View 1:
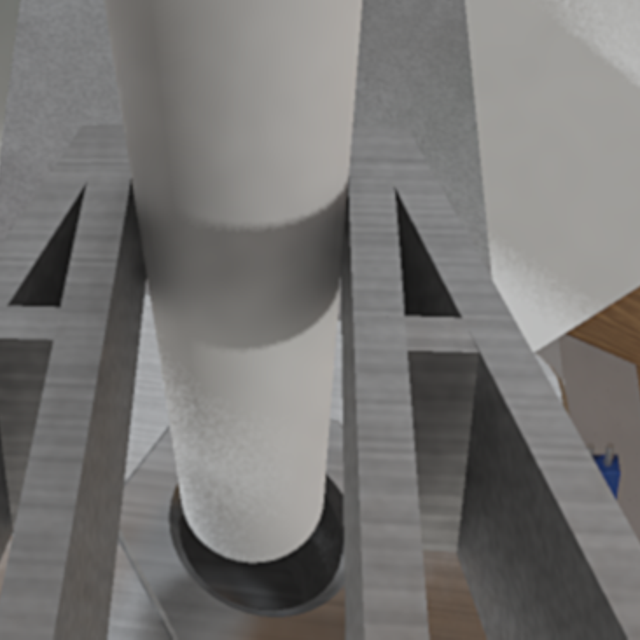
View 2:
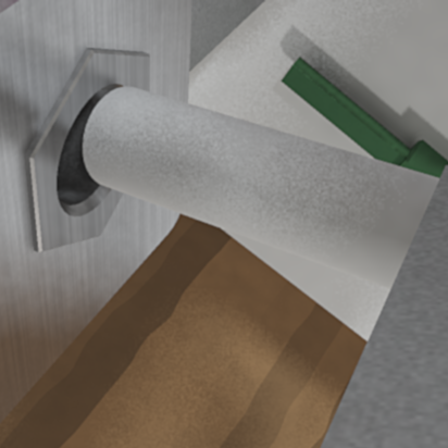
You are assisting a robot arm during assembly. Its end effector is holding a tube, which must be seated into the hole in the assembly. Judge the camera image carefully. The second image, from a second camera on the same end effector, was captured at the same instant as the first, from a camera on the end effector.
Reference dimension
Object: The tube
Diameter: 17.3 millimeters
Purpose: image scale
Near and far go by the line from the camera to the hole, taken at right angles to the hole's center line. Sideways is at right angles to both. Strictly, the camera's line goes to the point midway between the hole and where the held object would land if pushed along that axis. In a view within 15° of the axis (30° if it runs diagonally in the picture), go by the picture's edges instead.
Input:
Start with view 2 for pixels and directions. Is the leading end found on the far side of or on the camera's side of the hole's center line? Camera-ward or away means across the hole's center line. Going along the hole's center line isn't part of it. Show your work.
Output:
View 2: leading end at [120, 137], hole at [97, 151]
View 1: leading end at [252, 493], hole at [263, 527]
Let g be the gap along the axis, d the offset away from view 2's camera, and s the offset downward in view 2
s ≈ -3.5 mm
In view 2 it looks 2.7 mm out along the axis: 0.9 g + 0.44 d = 2.7
In view 1 it looks 3.1 mm out along the axis: 0.5 g + 0.81 d - 0.31 s = 3.1
Solving: g = 2.6 mm, d = 0.9 mm
Final answer: Far side
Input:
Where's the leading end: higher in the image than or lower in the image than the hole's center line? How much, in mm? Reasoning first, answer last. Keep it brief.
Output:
Leading end at [120, 137], hole at [97, 151]
Gap along the axis ≈ 2.5 mm
Pushed straight in, it lands at [107, 132]
Its miss has a component of 21.1 px up in the image
Scale that way ≈ 5.96 px/mm
Offset = 21.1 / 5.96 = 3.5 mm
Final answer: 3.5 mm higher
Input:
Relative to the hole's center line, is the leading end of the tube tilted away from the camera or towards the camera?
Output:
Away
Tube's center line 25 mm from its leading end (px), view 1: [249, 419]
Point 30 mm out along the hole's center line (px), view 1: [322, 402]
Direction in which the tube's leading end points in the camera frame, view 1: [0.14, 0.47, 0.87]
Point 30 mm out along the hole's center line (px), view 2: [258, 214]
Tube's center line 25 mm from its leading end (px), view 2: [238, 176]
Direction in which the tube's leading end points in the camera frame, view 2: [-0.85, -0.30, 0.44]
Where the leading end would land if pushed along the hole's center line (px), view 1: [247, 503]
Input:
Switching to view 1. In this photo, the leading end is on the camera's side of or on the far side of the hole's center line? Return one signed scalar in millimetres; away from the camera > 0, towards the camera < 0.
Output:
2.2
